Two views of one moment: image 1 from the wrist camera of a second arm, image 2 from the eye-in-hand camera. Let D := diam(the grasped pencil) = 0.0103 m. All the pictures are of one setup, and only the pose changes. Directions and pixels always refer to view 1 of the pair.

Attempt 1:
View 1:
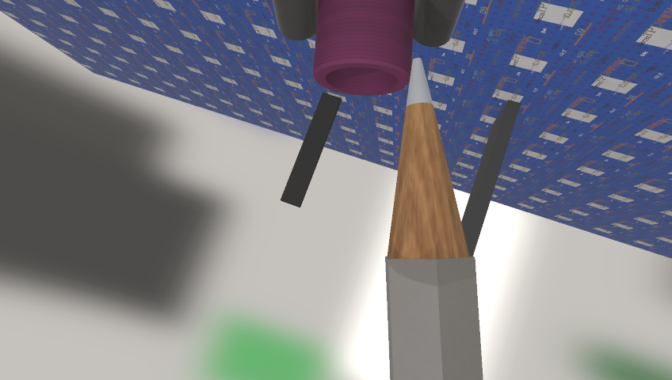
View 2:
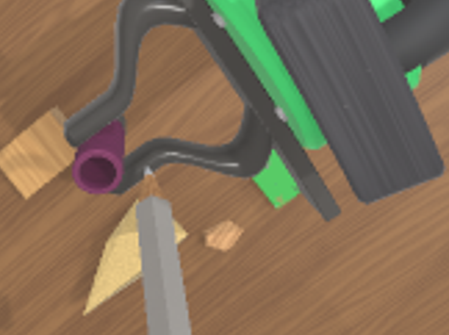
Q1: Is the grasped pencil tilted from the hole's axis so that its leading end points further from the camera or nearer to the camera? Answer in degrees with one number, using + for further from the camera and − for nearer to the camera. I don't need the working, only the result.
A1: 1
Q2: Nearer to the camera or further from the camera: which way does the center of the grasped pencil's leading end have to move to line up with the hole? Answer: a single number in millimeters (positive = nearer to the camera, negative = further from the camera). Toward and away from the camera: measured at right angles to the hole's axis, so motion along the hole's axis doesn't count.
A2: -12.5
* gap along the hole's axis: 1.7 mm

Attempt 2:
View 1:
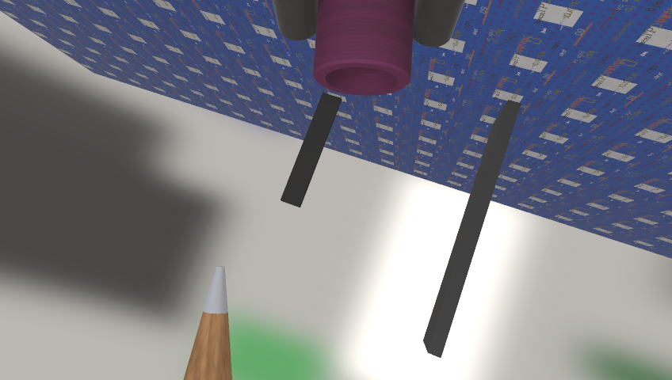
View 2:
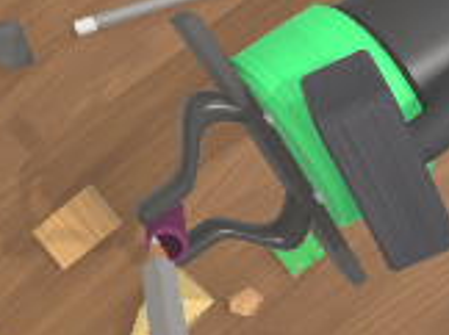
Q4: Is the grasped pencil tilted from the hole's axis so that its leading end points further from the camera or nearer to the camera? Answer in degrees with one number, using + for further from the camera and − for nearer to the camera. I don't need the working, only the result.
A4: 3
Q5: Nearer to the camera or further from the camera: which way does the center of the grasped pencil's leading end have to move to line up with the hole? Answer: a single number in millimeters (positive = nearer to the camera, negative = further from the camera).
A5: -3.4
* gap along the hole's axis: 27.9 mm

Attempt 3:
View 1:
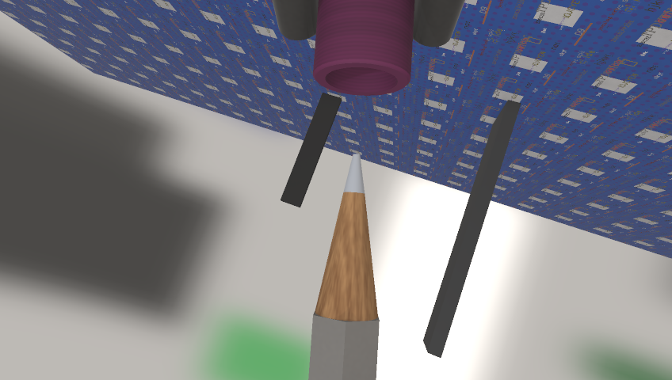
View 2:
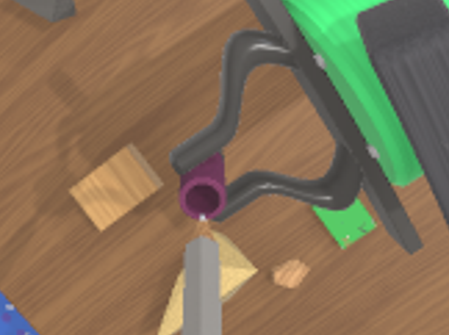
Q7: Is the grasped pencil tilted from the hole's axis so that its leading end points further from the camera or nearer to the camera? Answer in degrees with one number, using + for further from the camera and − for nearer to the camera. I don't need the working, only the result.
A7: 0
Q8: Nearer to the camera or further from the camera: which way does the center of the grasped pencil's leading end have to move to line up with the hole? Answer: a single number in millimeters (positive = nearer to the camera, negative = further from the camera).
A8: 0.0
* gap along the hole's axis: 11.1 mm

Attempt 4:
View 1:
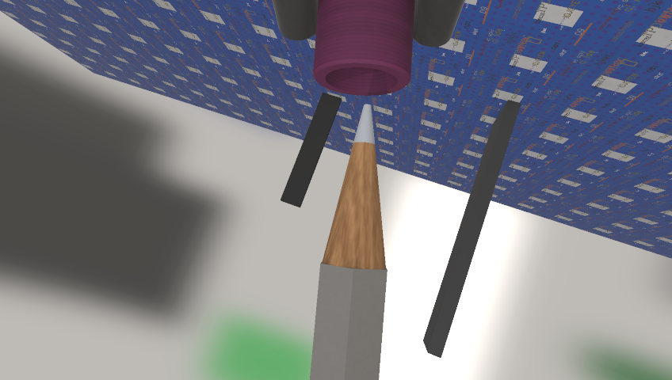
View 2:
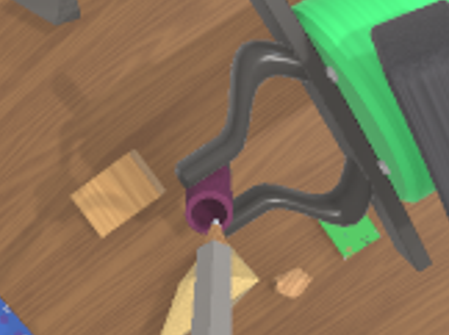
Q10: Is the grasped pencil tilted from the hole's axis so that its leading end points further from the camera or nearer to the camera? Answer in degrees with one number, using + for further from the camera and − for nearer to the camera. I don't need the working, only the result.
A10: -1
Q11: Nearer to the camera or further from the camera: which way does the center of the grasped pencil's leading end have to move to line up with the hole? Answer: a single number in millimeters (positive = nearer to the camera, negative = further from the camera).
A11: -1.6
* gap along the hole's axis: 4.1 mm
